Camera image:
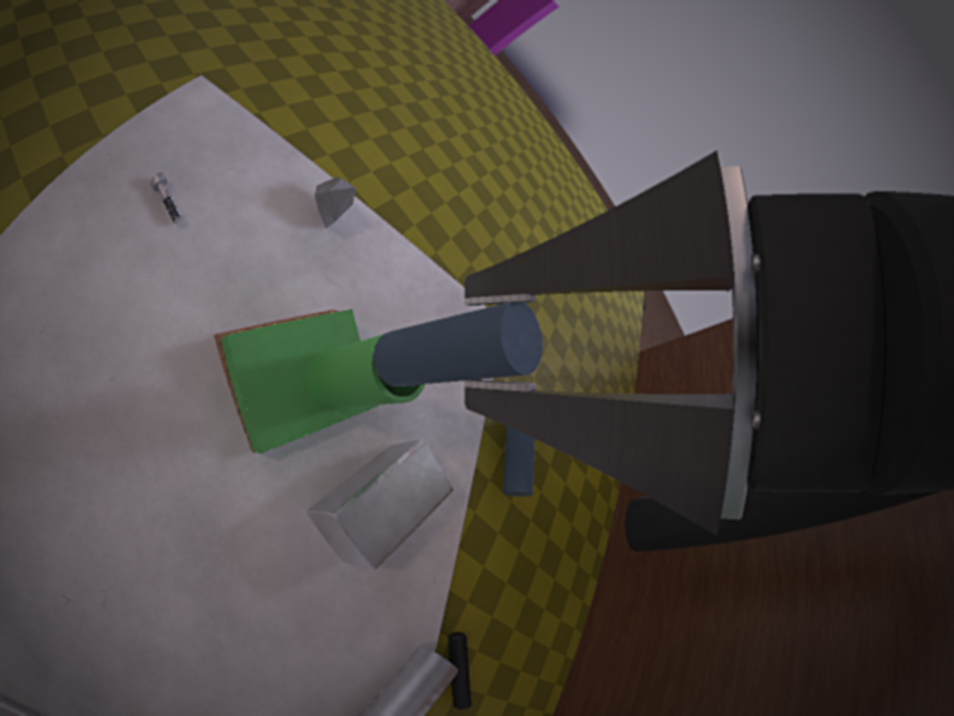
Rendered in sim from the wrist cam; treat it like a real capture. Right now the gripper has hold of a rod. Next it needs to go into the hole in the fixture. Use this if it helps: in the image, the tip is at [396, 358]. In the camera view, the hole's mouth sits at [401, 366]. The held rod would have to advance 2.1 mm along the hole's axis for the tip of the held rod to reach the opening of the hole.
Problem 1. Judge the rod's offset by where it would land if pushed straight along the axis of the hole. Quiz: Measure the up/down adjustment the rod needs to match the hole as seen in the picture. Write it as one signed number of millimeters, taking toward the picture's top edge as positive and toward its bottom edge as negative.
-3.5 mm

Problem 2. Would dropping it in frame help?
Yes

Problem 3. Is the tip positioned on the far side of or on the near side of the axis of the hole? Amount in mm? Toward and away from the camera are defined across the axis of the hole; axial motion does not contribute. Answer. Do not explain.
3.4 mm to the near side

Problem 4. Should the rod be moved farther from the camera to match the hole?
Yes

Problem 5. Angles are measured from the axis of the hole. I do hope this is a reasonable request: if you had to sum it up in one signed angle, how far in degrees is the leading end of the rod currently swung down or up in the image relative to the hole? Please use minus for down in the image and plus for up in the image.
+2°

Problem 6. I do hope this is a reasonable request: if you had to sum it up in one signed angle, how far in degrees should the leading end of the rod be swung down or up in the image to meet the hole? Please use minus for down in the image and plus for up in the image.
-2°

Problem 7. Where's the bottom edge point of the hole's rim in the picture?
[407, 396]

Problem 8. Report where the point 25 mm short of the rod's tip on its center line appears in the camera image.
[440, 351]

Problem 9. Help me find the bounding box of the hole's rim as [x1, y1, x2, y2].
[376, 336, 424, 397]

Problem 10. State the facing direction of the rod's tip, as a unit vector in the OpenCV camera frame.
[-0.76, 0.13, 0.64]

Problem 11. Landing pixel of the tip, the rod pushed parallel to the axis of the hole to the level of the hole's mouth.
[393, 359]
